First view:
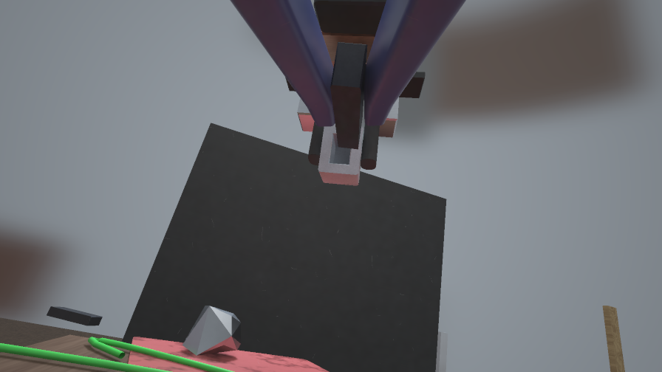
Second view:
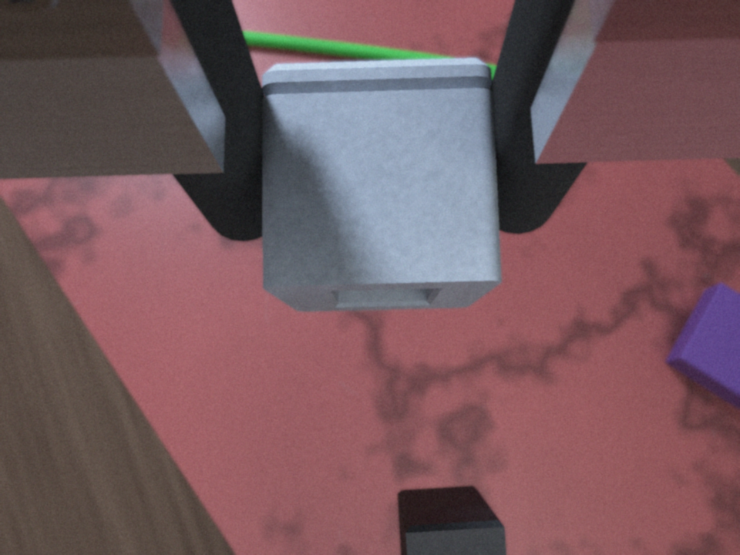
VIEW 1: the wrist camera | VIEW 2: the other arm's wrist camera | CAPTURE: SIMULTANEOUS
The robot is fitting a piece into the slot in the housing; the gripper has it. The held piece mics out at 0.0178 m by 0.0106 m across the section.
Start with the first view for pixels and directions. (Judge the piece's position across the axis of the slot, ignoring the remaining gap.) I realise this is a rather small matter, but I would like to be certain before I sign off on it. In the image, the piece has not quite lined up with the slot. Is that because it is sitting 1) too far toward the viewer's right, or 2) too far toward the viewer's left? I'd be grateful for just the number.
1

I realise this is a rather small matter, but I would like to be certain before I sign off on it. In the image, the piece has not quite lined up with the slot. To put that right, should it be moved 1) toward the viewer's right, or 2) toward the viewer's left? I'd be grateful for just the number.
2

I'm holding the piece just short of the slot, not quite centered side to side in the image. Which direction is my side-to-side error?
Rightward.

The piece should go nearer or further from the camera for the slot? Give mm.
Further, 2.3 mm.

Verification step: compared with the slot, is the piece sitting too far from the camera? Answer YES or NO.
NO

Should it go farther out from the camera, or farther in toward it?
Farther out from the camera, 2.3 mm.

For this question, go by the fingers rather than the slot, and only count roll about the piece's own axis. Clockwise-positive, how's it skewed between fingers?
+8°

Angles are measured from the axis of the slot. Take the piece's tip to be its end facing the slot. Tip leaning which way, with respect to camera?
Away from the camera.
